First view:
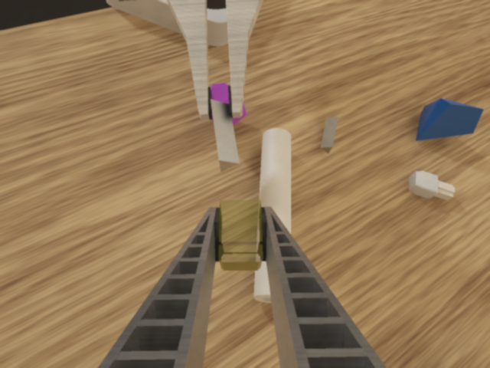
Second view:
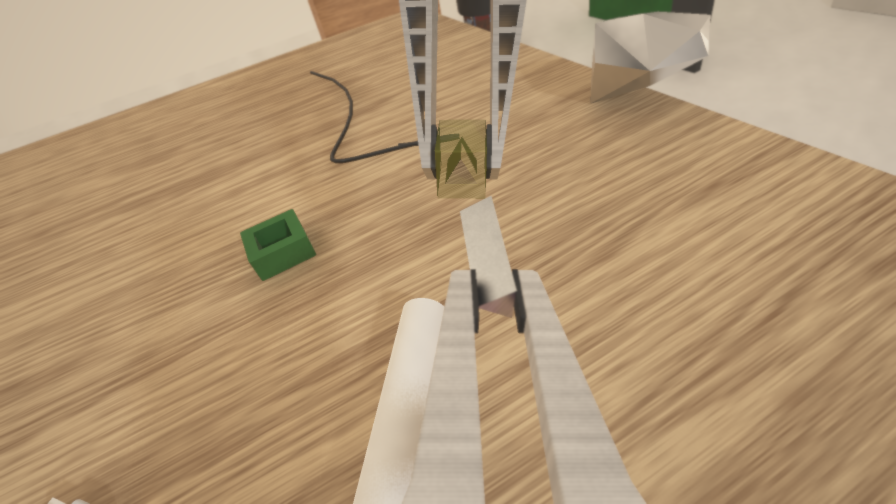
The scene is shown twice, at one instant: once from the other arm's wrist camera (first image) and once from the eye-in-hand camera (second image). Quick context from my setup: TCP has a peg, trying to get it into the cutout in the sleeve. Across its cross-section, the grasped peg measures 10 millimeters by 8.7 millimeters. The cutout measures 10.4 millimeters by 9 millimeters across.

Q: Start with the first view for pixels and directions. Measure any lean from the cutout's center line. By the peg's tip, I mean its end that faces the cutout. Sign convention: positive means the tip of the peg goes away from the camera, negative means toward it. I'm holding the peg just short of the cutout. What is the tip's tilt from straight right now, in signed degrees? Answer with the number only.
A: -4

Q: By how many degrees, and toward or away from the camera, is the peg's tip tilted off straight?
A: 4 degrees, toward the camera.

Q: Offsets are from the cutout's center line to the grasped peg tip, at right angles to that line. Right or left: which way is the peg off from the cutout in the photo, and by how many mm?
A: Left, 6.0 mm

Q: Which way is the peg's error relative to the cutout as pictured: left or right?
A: Left

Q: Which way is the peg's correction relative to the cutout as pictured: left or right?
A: Right

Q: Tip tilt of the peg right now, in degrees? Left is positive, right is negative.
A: -8°

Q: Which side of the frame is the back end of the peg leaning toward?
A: Left

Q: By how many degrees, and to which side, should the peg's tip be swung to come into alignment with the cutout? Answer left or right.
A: 8 degrees, left
